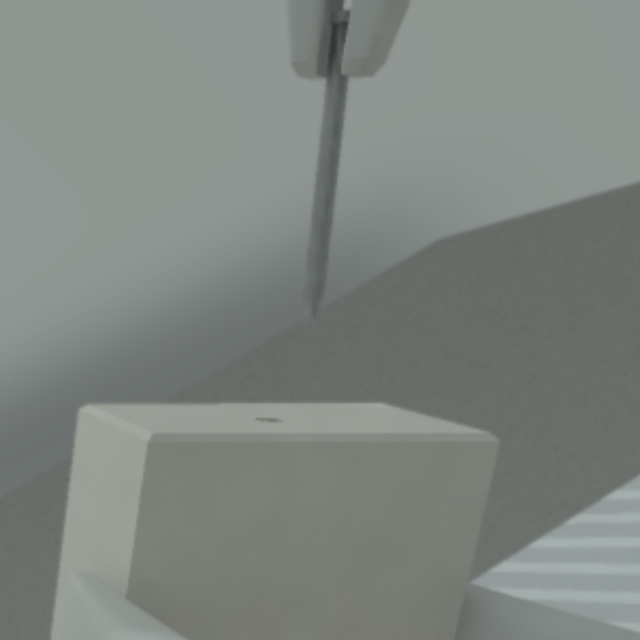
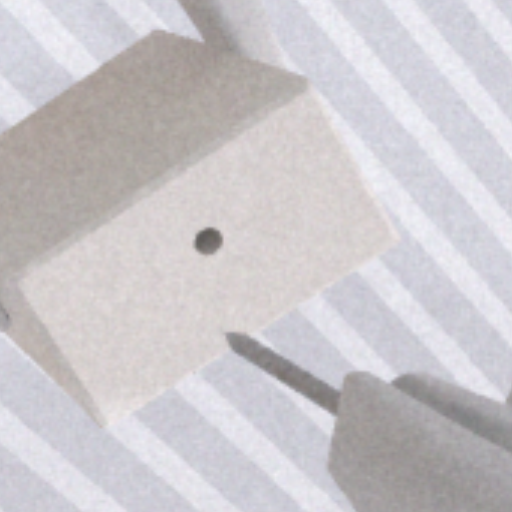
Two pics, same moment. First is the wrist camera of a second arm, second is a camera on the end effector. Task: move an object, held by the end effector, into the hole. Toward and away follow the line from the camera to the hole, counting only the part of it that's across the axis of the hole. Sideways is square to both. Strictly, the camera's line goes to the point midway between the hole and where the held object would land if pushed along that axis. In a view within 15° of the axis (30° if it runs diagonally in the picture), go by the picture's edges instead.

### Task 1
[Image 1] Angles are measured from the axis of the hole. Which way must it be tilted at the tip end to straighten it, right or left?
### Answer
left
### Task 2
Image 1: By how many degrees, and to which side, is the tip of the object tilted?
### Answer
3° to the right
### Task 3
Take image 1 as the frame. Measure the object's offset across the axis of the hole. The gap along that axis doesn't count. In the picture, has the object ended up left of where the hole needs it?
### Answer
No
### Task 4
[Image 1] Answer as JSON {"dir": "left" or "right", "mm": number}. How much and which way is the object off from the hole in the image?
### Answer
{"dir": "right", "mm": 2.0}
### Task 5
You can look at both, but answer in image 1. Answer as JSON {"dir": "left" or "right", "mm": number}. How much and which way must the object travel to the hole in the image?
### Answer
{"dir": "left", "mm": 2.0}
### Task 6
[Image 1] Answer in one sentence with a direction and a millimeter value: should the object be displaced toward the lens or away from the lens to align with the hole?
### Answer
It should be displaced 6.1 mm toward the lens.
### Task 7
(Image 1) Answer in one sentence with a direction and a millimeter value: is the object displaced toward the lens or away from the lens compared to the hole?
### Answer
It is displaced 6.1 mm away from the lens.
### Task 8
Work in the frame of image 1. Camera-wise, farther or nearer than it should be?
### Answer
Farther
